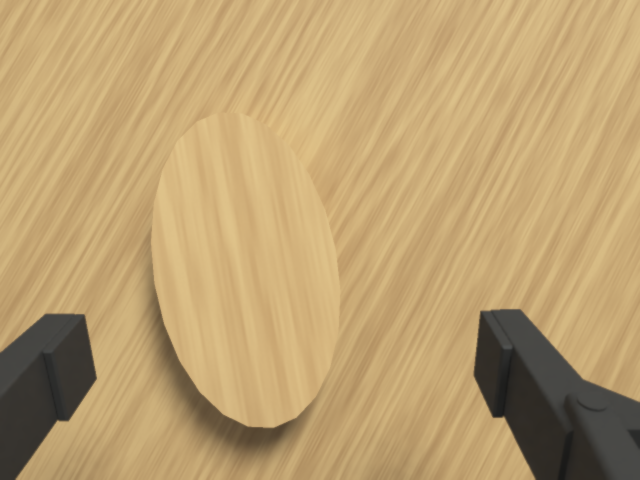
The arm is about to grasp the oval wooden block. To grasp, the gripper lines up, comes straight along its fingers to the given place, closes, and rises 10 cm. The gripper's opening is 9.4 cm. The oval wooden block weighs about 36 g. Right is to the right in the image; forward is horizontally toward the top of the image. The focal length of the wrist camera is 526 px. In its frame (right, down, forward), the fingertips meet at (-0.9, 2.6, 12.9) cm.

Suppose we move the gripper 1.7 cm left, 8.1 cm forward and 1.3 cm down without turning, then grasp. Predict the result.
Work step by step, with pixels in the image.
Open fingertips: (62, 49) and (394, 45)
Their height above the table: 3.4 cm
Way in: clear.
Between the pads: nothing. They close 4.0 cm to the side of it.
Answer: The fingers miss it, and close on air.

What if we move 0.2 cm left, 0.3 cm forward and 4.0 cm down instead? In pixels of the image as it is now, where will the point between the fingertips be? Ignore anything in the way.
(286, 319)

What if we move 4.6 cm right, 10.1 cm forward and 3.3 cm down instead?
(437, 16)

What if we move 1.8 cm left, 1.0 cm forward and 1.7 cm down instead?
(223, 302)

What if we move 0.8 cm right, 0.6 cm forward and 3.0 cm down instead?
(319, 313)

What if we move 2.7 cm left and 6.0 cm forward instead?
(180, 103)

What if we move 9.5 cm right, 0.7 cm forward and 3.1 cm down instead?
(604, 307)

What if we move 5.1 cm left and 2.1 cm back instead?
(71, 430)
